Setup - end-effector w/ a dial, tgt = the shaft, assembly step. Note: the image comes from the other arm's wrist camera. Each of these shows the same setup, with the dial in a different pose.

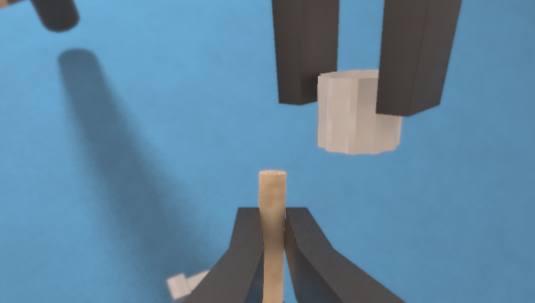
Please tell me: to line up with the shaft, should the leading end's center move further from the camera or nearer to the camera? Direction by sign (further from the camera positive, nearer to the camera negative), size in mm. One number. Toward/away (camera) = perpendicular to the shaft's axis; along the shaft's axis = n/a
22
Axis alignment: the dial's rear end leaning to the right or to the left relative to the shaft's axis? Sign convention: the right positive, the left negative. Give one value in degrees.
-2
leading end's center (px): (356, 143)
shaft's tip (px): (272, 172)
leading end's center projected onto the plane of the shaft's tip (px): (353, 191)
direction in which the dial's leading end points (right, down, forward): [0.06, 0.92, 0.39]

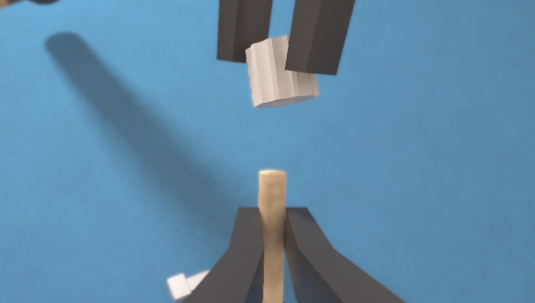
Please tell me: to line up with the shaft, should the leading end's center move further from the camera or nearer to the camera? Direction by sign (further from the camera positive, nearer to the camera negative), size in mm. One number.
3
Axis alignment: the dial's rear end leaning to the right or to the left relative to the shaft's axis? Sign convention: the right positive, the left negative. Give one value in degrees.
-9
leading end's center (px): (285, 102)
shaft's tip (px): (272, 172)
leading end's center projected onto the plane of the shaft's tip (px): (283, 174)
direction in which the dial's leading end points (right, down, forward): [0.15, 0.98, 0.12]

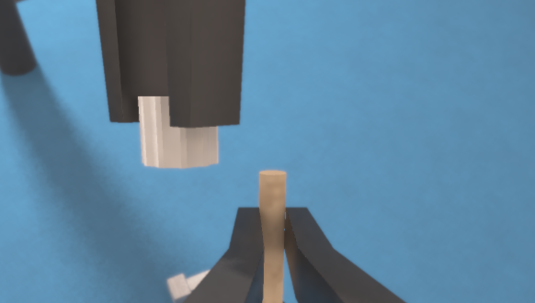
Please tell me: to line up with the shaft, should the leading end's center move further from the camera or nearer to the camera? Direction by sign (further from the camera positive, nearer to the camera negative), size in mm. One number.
21
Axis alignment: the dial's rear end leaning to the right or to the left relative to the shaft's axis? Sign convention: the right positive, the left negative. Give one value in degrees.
0
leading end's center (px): (181, 162)
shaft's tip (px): (272, 172)
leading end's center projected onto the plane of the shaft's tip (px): (182, 188)
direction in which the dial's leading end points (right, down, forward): [0.00, 0.97, 0.25]
